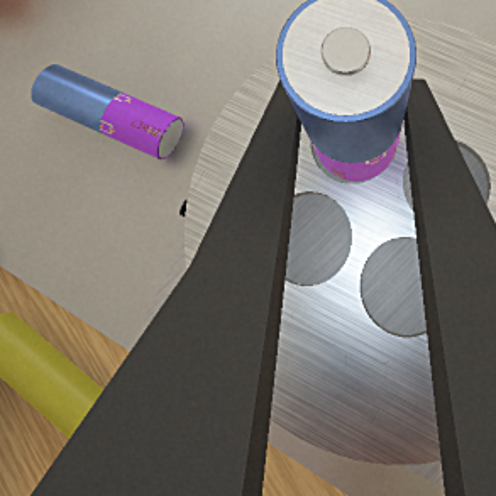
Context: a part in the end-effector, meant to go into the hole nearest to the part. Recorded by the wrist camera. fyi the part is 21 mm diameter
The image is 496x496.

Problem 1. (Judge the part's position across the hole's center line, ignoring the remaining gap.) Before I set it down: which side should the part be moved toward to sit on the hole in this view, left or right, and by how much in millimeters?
Left, 1.2 millimeters
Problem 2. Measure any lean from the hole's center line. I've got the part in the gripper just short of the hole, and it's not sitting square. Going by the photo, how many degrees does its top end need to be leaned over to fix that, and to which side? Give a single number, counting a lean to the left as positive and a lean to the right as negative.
2°
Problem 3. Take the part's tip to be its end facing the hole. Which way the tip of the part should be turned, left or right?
It should be turned to the right.
